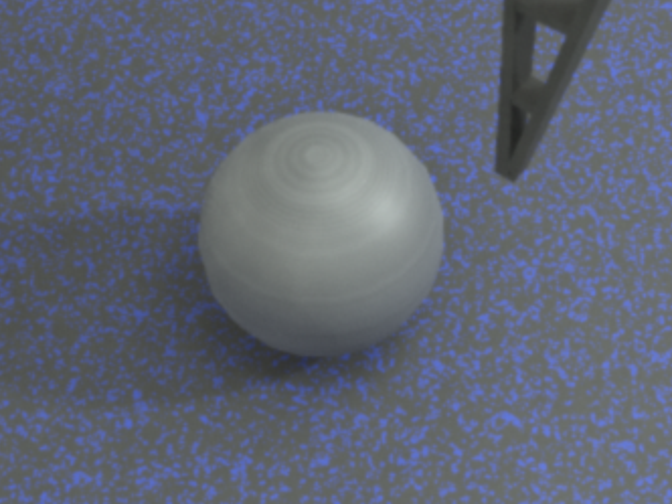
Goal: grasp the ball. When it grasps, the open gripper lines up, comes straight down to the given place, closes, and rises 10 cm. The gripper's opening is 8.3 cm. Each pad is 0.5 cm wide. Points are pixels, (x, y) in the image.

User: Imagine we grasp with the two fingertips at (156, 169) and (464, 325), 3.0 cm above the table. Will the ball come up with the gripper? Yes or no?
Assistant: Yes
